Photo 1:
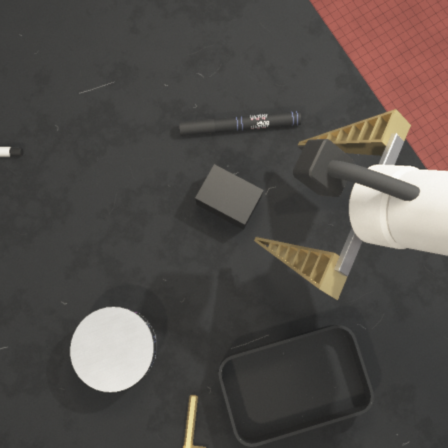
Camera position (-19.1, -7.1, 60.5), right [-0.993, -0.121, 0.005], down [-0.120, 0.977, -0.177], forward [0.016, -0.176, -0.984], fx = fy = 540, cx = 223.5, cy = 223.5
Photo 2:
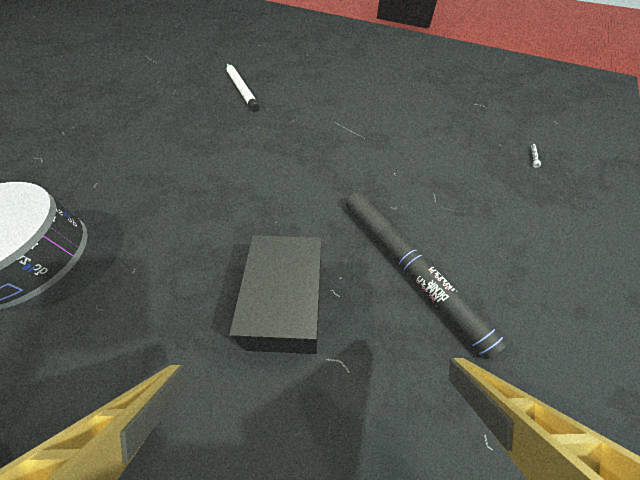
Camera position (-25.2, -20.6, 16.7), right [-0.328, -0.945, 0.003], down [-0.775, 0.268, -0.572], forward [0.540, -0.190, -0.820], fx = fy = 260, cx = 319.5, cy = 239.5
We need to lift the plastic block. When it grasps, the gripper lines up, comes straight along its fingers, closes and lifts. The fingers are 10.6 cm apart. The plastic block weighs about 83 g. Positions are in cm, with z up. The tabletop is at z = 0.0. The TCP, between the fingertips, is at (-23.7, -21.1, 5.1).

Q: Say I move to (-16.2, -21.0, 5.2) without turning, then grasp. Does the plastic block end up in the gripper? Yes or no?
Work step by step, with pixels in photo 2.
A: Open fingertips: (178, 233) and (369, 230)
Their height above the table: 5.2 cm
Way in: clear.
Between the pads: nothing. They close 1.8 cm short of it.
Answer: No

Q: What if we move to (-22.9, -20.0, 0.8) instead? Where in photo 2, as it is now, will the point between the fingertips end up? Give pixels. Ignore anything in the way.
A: (295, 377)

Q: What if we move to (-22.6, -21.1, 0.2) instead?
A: (312, 366)

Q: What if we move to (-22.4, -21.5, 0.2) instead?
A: (317, 361)

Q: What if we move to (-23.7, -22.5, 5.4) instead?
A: (352, 358)
